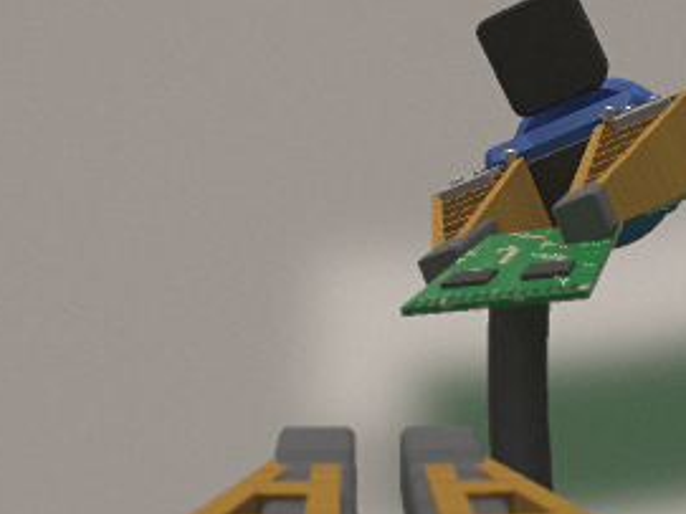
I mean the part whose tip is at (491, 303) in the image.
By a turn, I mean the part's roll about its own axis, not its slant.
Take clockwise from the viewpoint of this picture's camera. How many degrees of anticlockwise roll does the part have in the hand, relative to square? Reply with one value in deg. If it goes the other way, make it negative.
-14

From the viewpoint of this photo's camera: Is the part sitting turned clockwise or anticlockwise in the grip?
clockwise

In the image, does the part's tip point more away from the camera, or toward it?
toward
